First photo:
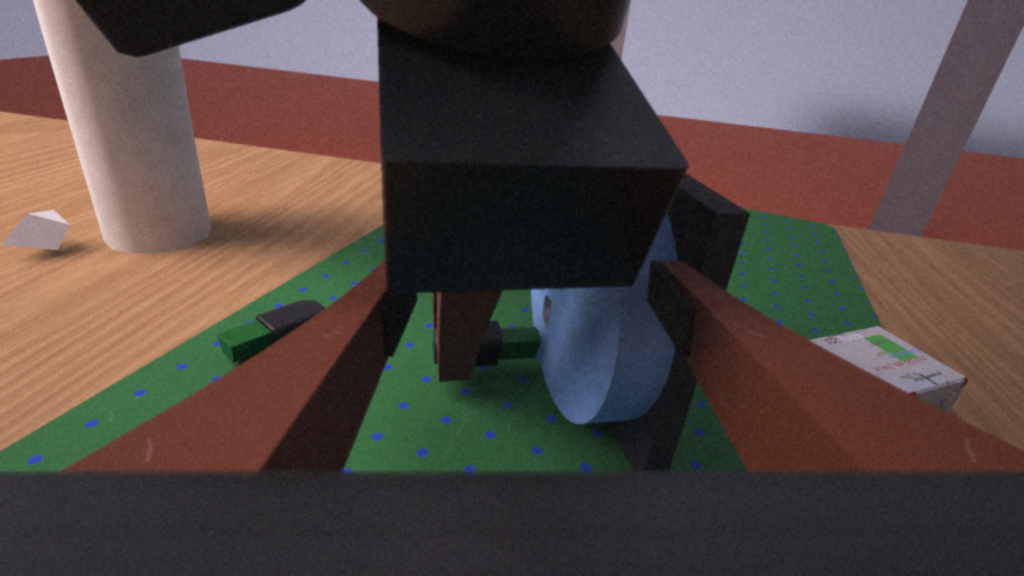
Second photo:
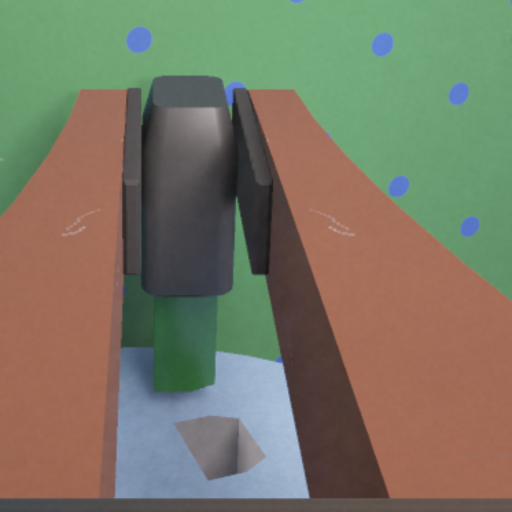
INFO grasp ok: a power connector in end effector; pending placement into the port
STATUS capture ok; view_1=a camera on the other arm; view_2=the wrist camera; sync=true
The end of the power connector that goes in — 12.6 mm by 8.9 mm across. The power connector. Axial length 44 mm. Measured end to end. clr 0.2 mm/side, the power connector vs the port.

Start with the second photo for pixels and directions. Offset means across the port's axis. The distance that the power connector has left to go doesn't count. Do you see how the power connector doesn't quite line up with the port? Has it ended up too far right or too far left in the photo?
It's ended up too far left.
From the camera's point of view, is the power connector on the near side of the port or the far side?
The far side.
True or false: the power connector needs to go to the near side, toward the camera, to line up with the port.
True
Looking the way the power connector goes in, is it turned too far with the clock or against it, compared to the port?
With it
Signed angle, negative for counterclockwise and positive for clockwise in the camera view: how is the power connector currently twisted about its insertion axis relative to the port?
19.0°
